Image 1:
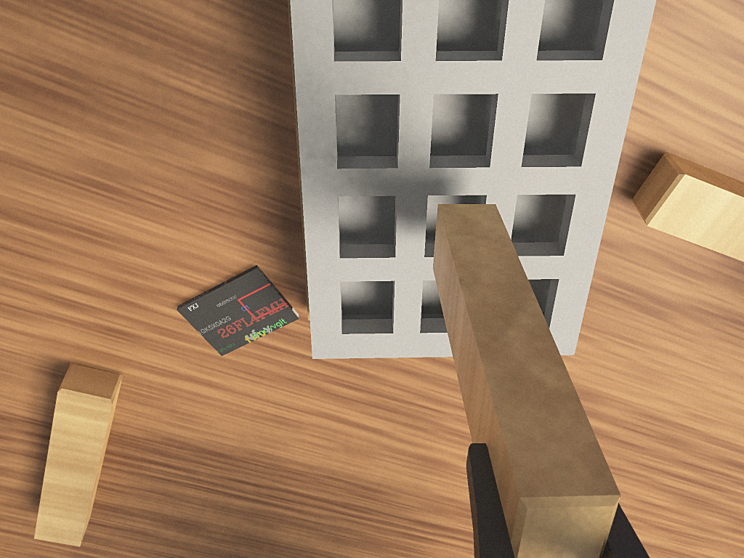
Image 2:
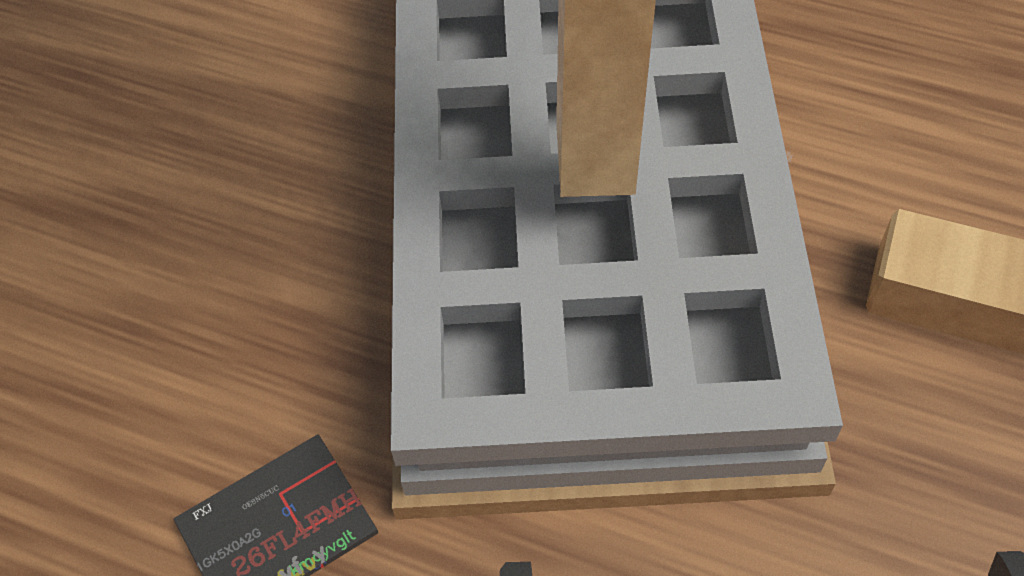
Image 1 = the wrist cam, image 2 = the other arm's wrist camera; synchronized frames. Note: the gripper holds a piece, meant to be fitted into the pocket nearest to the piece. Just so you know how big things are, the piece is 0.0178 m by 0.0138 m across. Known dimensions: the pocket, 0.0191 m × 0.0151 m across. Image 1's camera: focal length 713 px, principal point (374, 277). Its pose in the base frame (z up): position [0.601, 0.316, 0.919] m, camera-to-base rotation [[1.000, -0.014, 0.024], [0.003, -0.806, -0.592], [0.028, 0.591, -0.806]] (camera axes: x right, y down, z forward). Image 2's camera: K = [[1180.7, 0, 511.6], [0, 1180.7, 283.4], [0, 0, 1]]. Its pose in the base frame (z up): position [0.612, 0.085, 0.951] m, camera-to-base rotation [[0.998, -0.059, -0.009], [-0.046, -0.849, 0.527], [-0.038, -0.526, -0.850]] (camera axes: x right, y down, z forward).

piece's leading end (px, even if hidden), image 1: (462, 235)
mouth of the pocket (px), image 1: (454, 227)
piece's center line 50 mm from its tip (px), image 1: (504, 366)
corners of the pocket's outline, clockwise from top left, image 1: (427, 195), (486, 195), (479, 256), (424, 257)
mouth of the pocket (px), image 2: (594, 221)
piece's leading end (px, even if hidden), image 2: (594, 162)
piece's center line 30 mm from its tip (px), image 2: (601, 44)
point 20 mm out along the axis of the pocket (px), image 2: (597, 158)
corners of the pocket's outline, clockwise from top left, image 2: (553, 184), (628, 180), (638, 260), (559, 265)
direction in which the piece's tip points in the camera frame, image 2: [0.02, 0.58, 0.81]
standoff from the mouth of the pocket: 12.0 mm
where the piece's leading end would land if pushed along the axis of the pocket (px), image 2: (593, 199)
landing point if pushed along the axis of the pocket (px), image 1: (456, 209)

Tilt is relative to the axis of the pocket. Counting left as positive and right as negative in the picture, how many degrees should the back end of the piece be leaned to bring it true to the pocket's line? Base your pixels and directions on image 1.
2°

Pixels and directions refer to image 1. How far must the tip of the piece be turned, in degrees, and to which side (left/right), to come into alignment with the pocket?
2 degrees, right

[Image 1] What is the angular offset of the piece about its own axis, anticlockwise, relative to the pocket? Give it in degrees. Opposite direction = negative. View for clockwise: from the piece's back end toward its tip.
-1

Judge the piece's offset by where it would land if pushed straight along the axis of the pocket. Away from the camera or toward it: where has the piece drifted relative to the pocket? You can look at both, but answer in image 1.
Toward it

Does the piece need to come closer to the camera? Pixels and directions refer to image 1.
No.

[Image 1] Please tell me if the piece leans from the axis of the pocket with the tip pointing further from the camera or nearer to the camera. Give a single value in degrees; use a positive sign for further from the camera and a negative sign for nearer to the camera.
3

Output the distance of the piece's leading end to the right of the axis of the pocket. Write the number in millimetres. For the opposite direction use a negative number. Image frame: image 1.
1.5

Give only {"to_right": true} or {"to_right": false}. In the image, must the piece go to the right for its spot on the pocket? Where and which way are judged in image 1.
{"to_right": false}
